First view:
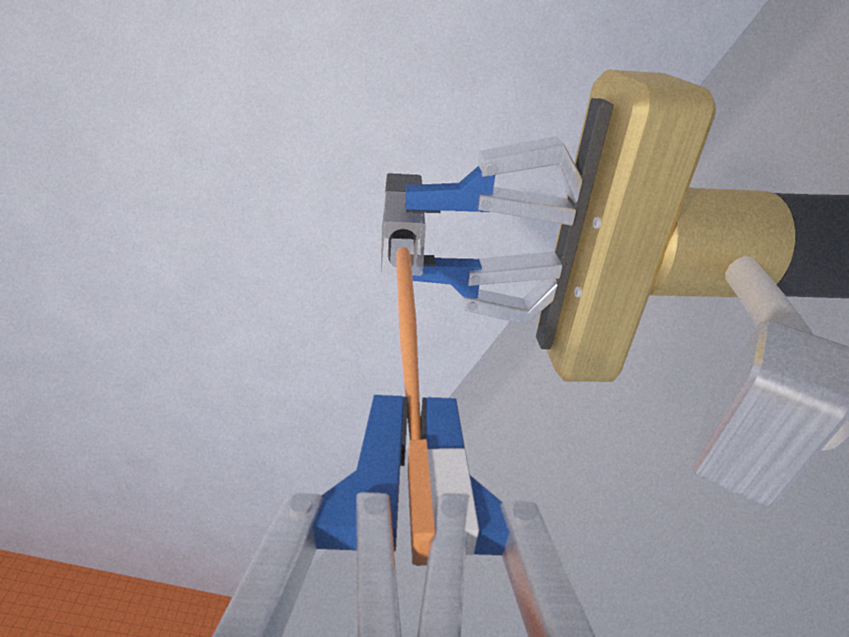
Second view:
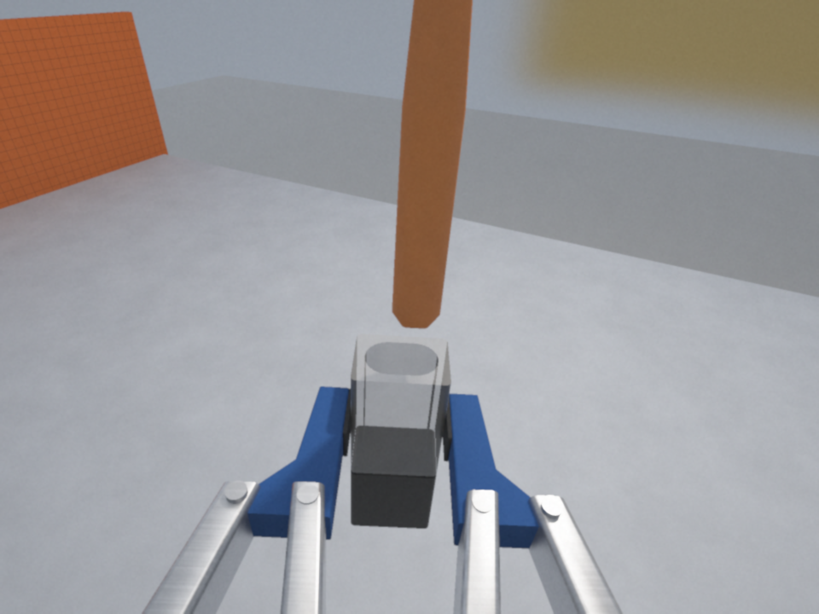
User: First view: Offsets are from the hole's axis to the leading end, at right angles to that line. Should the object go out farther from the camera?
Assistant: Yes

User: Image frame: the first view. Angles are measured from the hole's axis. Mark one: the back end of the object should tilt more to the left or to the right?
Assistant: left
